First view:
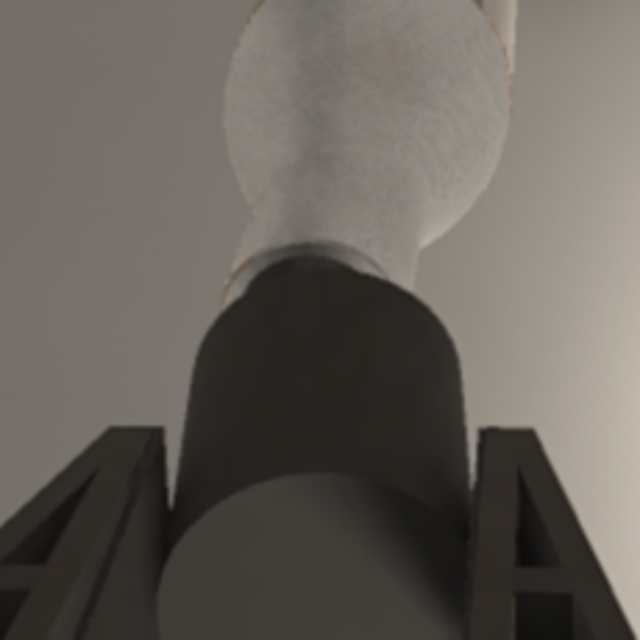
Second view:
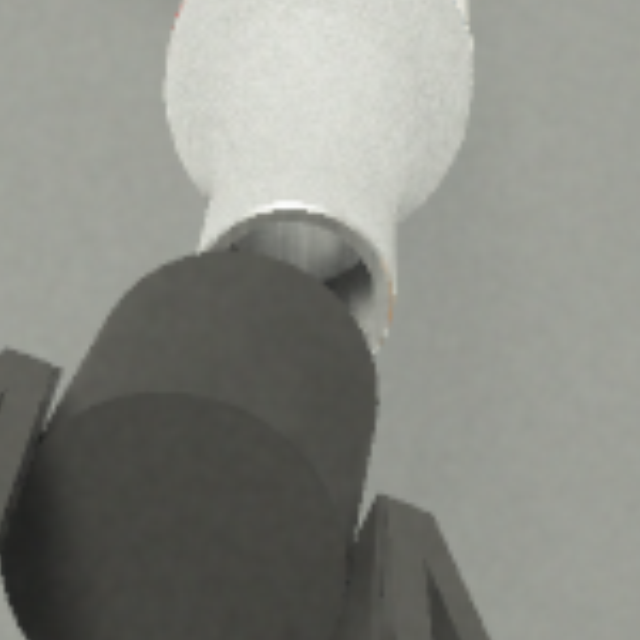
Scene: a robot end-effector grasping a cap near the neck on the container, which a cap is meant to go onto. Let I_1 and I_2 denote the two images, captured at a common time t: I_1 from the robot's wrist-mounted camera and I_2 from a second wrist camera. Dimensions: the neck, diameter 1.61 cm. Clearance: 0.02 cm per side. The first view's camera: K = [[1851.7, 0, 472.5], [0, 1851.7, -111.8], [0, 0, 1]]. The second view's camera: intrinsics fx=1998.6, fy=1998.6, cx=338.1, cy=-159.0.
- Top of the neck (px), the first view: (311, 325)
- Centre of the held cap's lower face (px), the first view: (327, 384)
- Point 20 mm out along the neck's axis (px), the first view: (278, 456)
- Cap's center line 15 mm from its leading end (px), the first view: (323, 507)
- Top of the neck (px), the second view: (291, 300)
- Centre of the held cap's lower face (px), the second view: (233, 389)
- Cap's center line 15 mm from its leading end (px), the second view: (200, 481)
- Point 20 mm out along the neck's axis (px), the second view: (275, 430)
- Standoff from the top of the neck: 13.1 mm
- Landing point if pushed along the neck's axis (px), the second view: (247, 307)
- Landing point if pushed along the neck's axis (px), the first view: (345, 304)
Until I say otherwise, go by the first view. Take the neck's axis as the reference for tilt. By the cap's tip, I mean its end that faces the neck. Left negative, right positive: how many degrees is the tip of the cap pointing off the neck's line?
-6°
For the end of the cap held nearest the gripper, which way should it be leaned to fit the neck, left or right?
left
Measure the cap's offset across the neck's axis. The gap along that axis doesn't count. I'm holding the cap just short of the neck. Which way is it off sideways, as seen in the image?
Right.
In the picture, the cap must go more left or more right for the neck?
More left
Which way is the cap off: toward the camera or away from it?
Toward the camera, 2.6 mm.
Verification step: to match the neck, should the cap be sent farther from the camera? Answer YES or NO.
YES
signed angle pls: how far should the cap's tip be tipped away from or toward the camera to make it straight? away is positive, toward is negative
+2°
